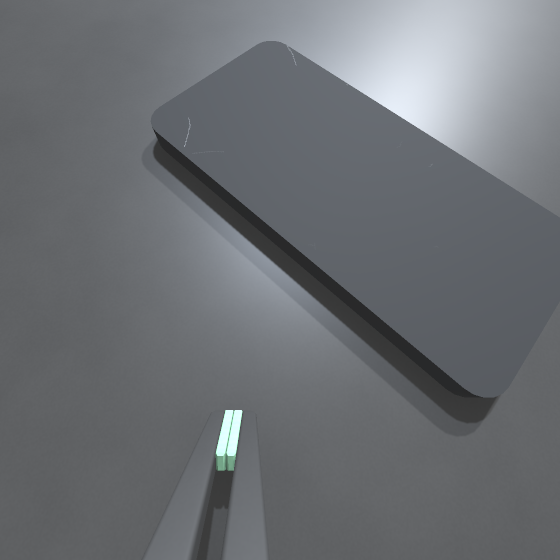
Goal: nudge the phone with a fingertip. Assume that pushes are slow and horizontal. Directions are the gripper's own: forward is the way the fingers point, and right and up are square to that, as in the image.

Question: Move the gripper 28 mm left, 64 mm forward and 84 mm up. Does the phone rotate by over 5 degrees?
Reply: Yes
